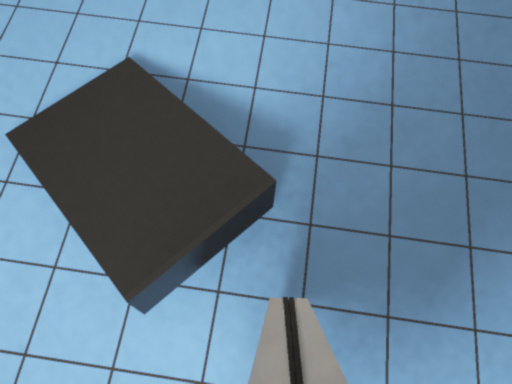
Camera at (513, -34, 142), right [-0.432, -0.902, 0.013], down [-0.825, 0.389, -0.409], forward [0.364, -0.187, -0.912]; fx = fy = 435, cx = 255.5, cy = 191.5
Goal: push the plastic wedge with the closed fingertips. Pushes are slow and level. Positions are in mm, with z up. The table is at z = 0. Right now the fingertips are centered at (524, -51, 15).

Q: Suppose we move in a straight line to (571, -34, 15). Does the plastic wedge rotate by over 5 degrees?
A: No

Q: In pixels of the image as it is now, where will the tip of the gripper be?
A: (172, 203)
